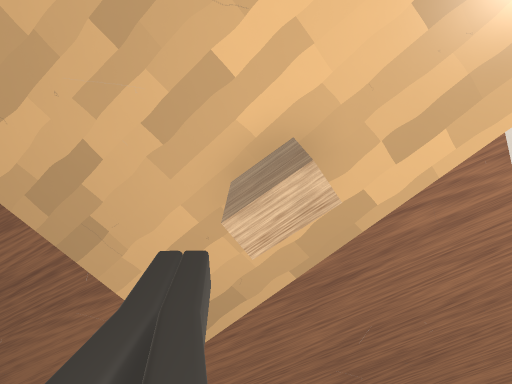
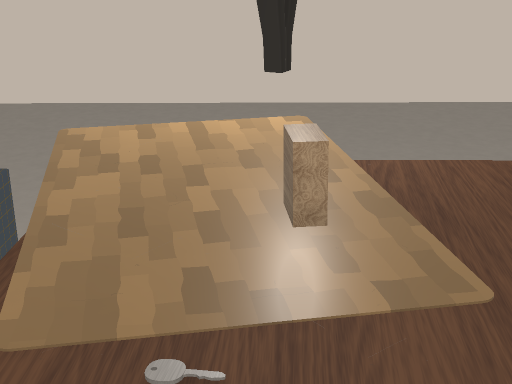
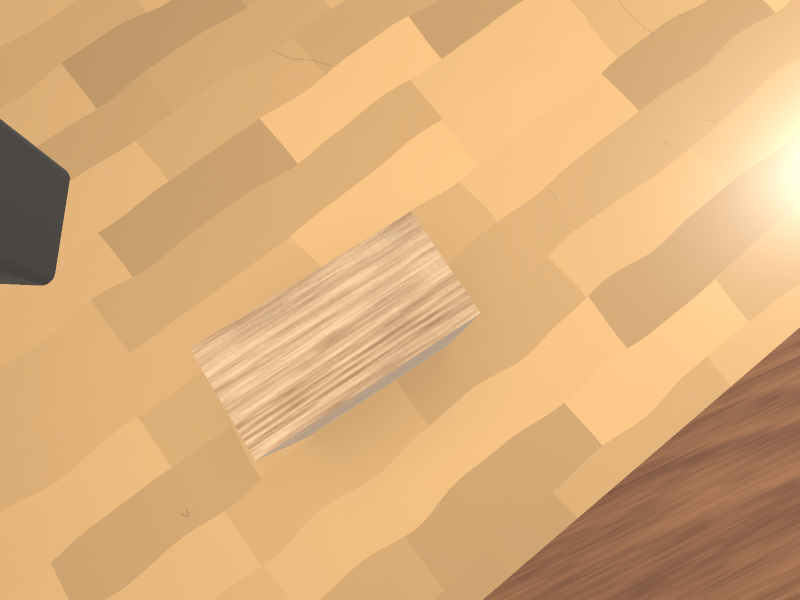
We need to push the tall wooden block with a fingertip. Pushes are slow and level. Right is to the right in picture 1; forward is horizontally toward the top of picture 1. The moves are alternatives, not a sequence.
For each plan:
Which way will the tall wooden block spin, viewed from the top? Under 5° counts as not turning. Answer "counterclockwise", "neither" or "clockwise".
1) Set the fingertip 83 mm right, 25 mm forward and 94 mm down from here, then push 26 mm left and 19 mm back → neither
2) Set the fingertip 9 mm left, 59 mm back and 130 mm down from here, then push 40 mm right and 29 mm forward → counterclockwise
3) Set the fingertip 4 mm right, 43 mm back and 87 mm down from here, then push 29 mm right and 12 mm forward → counterclockwise
